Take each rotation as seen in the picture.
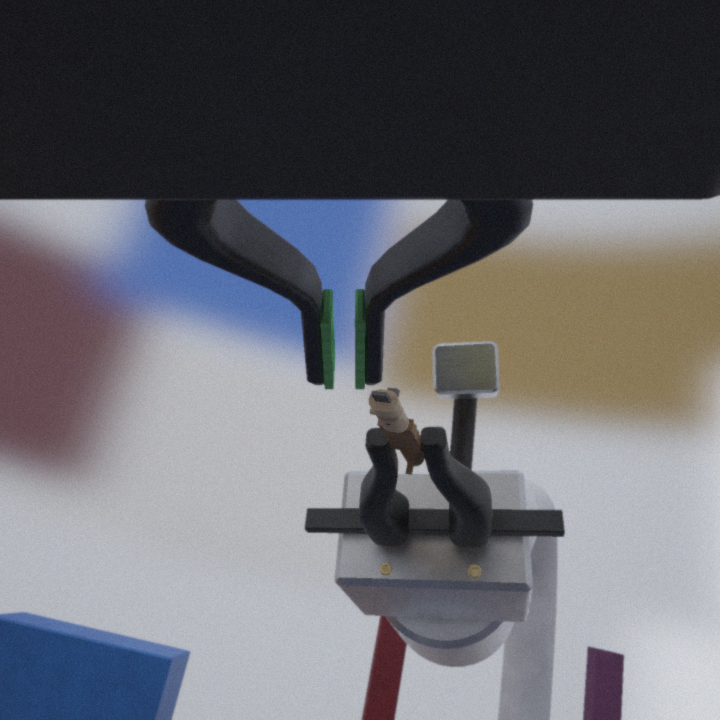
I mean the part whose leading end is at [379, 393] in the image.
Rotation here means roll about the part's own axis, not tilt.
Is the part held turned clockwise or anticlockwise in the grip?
Clockwise
